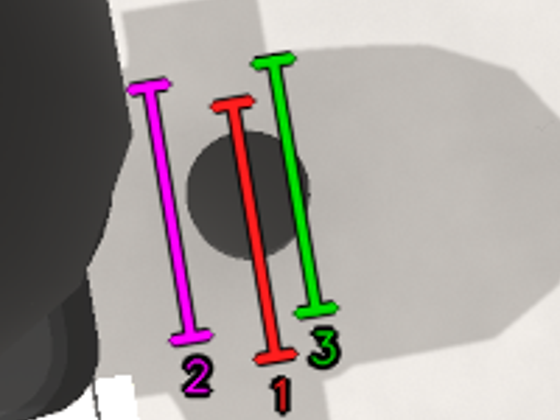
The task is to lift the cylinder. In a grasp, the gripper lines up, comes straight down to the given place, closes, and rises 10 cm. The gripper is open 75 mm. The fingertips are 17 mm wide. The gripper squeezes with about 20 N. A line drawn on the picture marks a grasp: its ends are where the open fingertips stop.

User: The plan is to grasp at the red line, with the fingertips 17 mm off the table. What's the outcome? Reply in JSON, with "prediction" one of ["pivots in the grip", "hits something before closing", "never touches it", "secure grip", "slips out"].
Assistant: {"prediction": "secure grip"}
